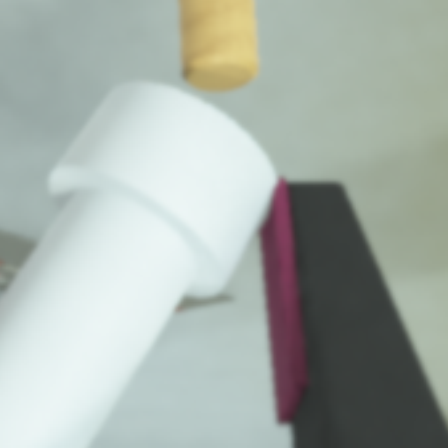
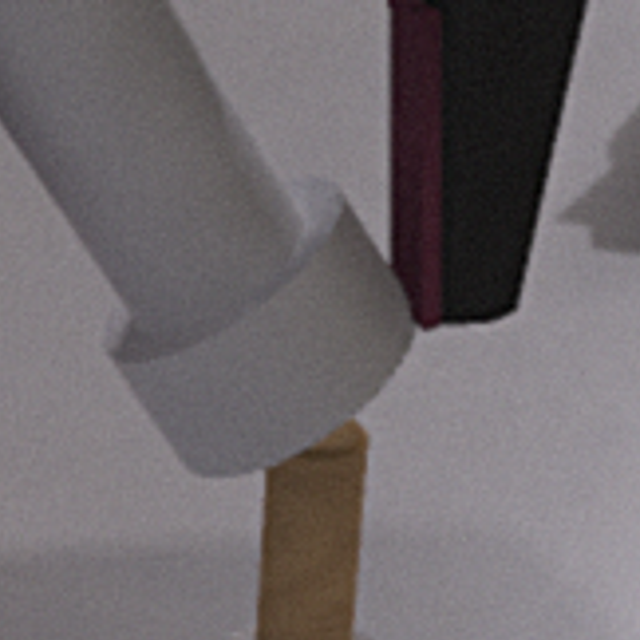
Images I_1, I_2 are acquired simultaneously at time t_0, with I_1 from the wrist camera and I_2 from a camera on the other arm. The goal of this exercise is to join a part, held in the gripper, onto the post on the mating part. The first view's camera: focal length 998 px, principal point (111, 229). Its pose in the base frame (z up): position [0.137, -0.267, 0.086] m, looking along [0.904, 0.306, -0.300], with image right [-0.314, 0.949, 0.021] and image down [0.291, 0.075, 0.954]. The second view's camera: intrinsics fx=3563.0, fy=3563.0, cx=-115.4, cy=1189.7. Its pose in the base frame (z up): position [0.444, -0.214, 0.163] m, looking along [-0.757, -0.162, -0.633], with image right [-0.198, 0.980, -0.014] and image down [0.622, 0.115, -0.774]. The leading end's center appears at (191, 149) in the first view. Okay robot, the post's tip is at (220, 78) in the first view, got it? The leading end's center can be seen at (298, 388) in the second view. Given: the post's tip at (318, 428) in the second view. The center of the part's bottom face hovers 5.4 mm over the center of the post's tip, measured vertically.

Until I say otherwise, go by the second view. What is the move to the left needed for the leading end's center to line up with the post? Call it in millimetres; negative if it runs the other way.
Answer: -1.6
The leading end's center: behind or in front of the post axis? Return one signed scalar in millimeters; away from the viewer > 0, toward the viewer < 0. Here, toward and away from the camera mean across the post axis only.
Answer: -4.7
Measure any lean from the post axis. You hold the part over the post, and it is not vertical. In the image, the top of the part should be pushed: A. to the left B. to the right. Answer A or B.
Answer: B
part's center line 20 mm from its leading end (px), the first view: (78, 318)
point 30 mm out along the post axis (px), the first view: (239, 403)
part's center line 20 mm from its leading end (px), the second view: (145, 155)
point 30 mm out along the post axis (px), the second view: (347, 12)
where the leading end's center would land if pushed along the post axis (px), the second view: (294, 459)
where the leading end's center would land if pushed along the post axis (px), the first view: (188, 97)
